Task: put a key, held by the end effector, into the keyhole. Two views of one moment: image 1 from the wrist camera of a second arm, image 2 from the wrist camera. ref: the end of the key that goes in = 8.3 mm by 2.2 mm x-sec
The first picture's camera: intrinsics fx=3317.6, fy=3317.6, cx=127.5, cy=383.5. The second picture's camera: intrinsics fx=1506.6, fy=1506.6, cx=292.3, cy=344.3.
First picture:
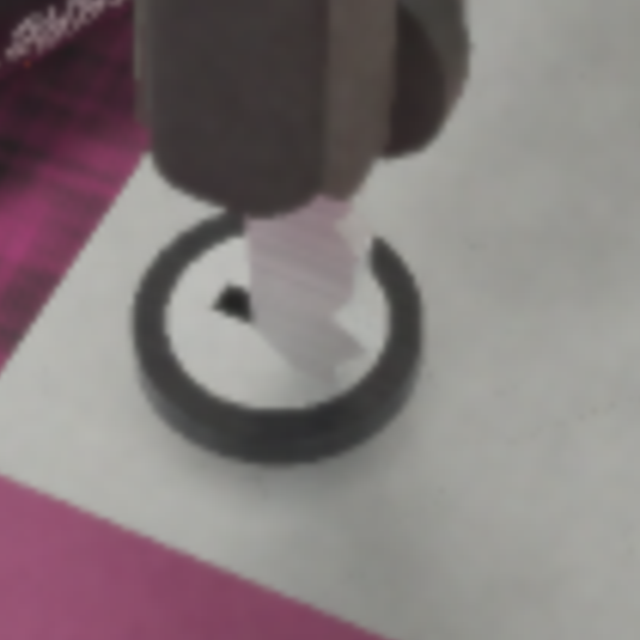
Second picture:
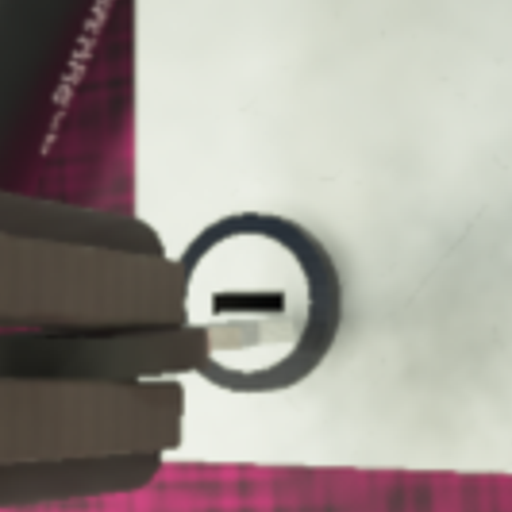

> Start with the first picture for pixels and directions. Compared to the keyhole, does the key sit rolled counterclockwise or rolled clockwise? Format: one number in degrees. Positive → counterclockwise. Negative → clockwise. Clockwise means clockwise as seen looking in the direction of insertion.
0

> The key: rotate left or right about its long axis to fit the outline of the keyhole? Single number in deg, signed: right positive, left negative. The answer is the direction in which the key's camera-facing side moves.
0

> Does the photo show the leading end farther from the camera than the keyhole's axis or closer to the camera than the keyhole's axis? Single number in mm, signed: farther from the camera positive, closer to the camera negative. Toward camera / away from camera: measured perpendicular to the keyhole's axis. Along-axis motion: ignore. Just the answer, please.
-4.4

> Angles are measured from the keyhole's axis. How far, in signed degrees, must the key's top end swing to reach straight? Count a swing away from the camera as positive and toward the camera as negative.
+3°

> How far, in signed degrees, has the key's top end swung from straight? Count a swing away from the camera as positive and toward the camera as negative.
-3°
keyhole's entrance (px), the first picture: (277, 319)
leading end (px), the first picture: (320, 363)
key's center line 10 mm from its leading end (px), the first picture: (317, 277)
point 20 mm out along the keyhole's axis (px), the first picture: (277, 122)
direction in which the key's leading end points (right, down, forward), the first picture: [0.07, 0.52, 0.85]
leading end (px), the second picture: (279, 328)
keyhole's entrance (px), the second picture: (247, 302)
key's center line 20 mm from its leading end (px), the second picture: (185, 340)
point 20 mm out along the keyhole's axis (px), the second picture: (150, 296)
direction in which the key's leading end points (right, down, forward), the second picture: [0.42, -0.06, 0.90]
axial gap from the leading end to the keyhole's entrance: 1.2 mm
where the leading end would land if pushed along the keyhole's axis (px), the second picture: (285, 329)
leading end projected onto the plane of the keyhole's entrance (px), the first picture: (320, 375)
